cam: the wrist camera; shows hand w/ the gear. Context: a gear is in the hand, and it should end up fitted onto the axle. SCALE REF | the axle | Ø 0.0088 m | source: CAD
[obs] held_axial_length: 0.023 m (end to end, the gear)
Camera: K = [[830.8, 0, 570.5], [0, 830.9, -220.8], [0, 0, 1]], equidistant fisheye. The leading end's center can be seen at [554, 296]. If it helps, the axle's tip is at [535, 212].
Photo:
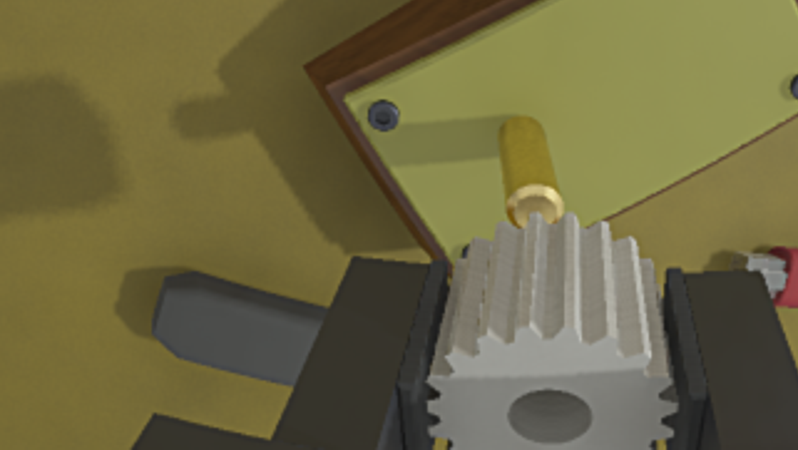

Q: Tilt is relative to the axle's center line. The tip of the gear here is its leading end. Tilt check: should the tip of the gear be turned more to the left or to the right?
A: left
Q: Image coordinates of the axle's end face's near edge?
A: [532, 194]
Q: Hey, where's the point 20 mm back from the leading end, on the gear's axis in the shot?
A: [550, 397]
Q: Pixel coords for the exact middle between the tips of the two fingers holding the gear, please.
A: [554, 318]
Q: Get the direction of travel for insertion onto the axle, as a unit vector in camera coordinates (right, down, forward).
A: [-0.13, -0.01, 0.99]
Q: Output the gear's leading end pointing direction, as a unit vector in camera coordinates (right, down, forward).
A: [0.00, -0.02, 1.00]
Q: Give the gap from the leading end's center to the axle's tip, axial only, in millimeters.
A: 21.2 mm
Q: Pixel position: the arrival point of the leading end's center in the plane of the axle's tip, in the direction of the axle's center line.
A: [538, 218]
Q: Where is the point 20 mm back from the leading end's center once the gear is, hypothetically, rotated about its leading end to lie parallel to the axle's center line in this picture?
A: [575, 395]
